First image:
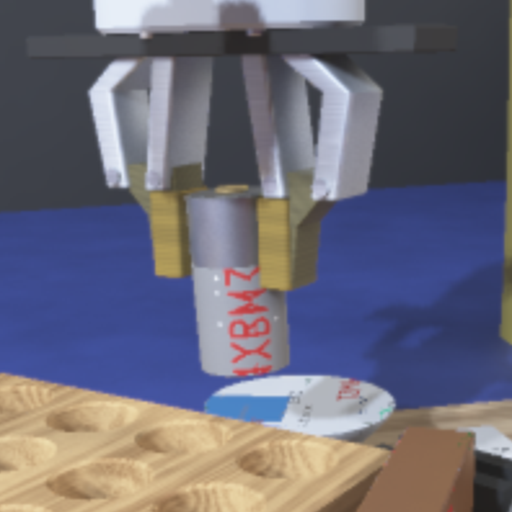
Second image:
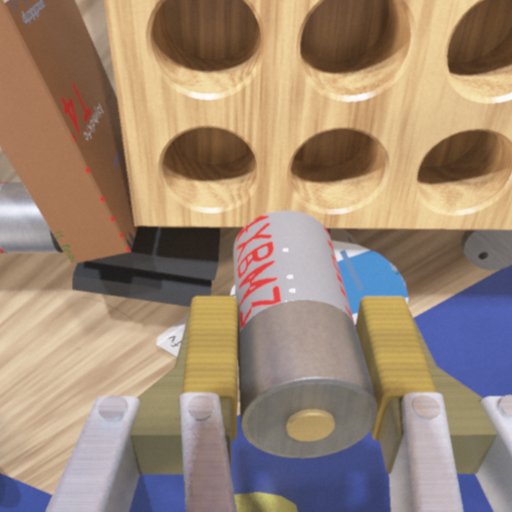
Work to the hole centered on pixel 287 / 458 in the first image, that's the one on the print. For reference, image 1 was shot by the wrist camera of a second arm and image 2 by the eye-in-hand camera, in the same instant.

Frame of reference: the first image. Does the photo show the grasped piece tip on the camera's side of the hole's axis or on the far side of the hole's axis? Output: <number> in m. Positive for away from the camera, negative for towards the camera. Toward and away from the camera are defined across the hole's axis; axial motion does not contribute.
+0.020
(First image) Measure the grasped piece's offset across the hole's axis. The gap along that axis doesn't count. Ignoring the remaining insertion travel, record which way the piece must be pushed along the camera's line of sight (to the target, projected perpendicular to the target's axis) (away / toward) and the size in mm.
Toward, 20 mm
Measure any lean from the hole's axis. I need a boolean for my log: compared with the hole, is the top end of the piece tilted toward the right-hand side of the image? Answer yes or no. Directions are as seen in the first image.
no
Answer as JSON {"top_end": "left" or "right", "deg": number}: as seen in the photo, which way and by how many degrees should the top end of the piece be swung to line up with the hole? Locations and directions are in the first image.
{"top_end": "right", "deg": 2}
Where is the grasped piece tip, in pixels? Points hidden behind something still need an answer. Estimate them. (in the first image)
(245, 364)
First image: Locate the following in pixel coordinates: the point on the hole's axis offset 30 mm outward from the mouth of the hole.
(284, 357)
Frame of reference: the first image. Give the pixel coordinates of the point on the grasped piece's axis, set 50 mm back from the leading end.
(232, 191)
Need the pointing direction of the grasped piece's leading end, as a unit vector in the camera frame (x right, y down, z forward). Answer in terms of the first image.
[0.06, 0.94, 0.34]
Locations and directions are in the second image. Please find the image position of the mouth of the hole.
(209, 171)
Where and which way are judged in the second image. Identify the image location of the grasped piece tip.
(282, 249)
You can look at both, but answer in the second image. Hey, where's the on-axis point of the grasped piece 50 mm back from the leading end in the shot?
(309, 422)
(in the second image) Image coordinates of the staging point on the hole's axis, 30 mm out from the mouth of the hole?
(203, 237)
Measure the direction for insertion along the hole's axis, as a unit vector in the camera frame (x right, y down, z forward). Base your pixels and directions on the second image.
[0.00, -0.58, 0.81]
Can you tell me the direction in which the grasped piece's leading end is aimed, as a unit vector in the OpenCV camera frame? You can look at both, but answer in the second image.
[-0.05, -0.58, 0.81]
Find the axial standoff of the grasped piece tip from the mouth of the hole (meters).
0.022 m
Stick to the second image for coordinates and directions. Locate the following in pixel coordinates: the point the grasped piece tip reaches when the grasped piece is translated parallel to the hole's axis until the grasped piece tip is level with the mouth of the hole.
(277, 200)
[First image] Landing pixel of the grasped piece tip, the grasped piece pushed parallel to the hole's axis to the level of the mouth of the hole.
(248, 435)
